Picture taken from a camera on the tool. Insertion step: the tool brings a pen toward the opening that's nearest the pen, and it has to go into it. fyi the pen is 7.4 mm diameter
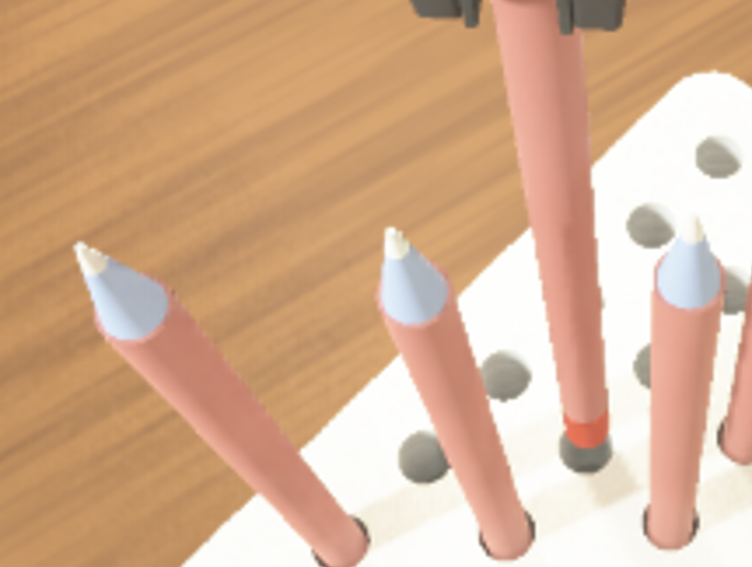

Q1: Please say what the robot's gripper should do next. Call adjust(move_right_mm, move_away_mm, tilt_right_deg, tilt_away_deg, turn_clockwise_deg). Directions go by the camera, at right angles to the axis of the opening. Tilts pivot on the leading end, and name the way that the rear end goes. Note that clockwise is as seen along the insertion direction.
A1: adjust(-0.7, -0.5, 0, 0, 0)
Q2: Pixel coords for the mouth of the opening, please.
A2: (585, 446)
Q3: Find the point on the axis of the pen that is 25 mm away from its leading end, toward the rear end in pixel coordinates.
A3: (581, 378)
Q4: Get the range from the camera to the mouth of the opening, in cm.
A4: 24.1 cm
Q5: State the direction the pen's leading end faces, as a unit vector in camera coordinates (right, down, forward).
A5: [-0.03, 0.46, 0.89]
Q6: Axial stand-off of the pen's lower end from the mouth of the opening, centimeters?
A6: 0.91 cm
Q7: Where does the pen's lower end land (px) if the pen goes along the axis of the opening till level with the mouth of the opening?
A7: (589, 443)
